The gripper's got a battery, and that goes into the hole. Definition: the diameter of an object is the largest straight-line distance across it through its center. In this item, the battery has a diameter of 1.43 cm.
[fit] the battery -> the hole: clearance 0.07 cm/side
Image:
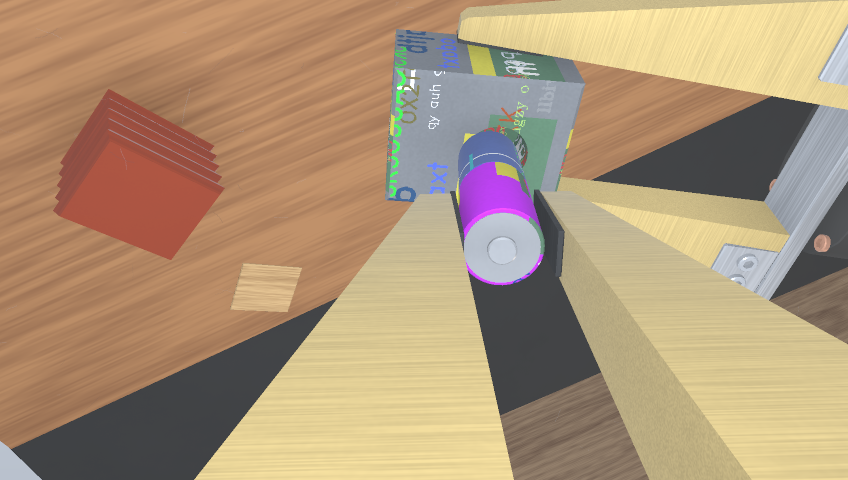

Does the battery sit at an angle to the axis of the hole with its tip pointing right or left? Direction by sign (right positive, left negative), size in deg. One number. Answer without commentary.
1

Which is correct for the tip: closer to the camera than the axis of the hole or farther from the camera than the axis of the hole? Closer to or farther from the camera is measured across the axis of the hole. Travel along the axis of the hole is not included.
Closer

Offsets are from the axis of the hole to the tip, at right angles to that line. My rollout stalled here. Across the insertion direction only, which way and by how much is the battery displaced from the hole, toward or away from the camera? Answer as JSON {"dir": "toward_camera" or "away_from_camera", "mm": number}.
{"dir": "toward_camera", "mm": 2.5}

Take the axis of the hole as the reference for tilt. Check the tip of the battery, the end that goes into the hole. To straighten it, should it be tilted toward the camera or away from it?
Toward the camera

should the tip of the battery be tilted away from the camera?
no

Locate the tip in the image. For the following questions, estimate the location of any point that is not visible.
[488, 159]

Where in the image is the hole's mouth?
[495, 155]

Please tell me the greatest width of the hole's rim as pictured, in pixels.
64

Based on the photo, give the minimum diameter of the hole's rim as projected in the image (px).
55

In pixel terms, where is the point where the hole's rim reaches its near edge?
[490, 127]

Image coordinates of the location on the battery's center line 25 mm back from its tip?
[493, 196]

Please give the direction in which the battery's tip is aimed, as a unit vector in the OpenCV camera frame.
[0.05, -0.41, 0.91]

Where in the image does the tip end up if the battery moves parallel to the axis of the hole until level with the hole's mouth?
[485, 148]
